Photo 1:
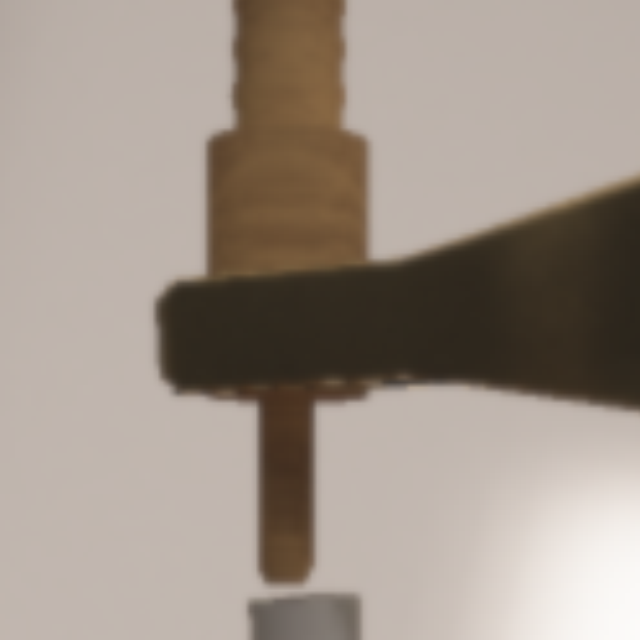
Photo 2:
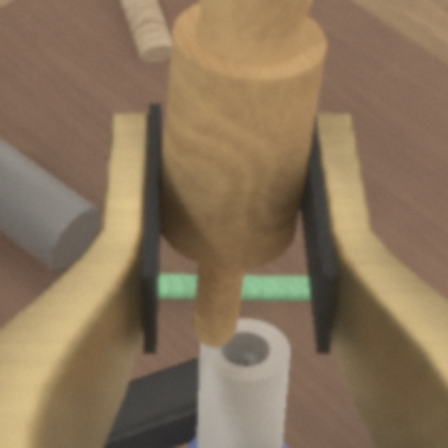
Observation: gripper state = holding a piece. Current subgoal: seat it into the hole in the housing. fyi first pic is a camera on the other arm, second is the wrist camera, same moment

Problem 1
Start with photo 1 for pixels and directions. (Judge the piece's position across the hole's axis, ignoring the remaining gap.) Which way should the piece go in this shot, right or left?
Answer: It should go right.
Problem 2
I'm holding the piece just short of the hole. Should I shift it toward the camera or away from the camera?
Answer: I should shift it away from the camera.
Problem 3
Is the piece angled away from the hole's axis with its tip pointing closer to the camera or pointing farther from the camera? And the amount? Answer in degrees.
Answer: 3 degrees closer
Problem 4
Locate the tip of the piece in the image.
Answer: [285, 585]
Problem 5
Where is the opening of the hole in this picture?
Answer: [304, 597]
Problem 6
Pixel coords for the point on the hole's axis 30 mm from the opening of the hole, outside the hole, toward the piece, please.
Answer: [286, 194]
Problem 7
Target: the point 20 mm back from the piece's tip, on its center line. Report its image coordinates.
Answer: [287, 311]
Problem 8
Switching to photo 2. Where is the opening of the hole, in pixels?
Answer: [245, 348]
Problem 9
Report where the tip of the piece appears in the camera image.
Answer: [213, 336]
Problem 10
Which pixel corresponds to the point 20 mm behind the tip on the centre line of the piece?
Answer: [234, 165]
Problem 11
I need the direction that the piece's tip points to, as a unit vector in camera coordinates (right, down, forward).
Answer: [-0.08, 0.79, 0.61]
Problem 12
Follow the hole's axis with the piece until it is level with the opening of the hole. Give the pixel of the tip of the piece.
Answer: [212, 345]
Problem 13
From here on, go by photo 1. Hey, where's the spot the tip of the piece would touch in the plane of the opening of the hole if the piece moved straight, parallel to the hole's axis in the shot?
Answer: [285, 600]
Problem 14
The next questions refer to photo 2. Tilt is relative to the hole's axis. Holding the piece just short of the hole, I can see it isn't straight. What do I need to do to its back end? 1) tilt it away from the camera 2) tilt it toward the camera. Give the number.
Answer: 1
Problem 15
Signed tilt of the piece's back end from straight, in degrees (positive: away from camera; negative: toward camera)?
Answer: -2°
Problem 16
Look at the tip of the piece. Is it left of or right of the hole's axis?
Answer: left
